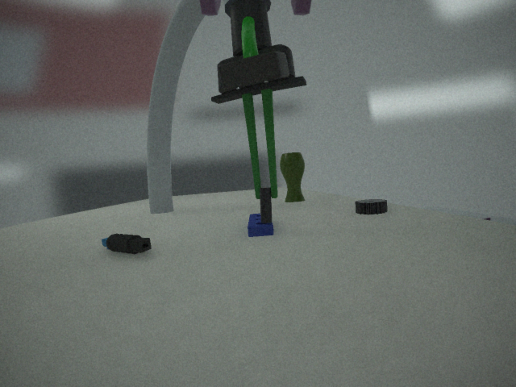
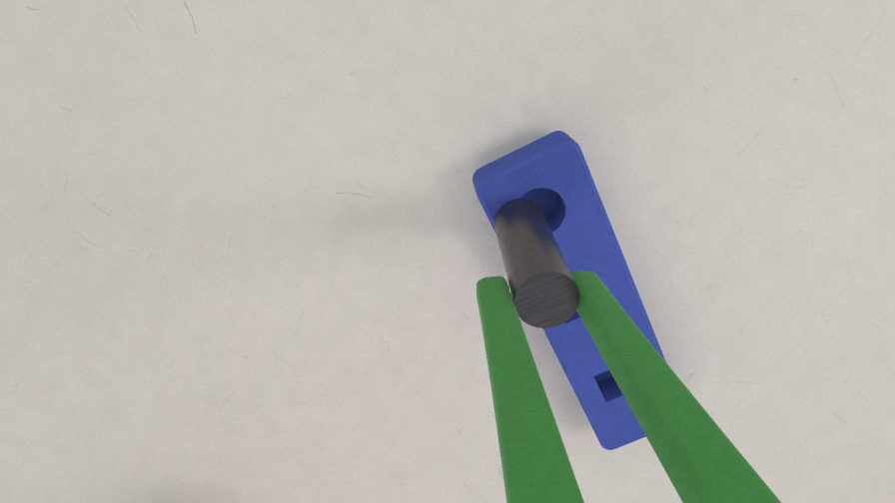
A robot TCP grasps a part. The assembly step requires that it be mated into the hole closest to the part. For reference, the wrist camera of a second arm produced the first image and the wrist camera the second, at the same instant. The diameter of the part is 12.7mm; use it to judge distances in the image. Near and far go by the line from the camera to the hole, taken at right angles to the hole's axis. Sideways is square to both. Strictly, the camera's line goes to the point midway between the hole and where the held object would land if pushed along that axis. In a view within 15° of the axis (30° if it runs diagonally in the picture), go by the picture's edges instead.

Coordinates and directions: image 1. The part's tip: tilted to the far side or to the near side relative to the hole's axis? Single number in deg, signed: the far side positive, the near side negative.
-1.3
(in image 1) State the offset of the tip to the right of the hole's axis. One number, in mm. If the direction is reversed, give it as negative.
6
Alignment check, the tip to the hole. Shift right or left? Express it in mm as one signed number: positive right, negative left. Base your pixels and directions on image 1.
-6
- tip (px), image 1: (266, 222)
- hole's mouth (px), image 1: (261, 223)
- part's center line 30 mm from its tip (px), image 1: (265, 195)
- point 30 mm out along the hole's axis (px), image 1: (259, 196)
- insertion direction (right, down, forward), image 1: [0.08, 1.00, 0.05]
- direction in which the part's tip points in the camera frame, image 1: [0.04, 1.00, 0.03]
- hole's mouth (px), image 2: (539, 212)
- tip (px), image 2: (518, 221)
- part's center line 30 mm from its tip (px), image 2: (539, 278)
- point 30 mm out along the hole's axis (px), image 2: (569, 262)
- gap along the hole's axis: 1 mm
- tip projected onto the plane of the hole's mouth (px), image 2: (518, 220)
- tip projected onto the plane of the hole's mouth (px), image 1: (266, 223)
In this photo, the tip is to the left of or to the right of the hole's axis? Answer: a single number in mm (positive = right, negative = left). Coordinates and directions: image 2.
-6
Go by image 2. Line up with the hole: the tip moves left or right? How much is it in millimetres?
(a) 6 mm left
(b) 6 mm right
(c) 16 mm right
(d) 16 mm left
b
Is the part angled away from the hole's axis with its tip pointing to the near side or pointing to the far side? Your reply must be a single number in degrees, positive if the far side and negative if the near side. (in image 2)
-1.2
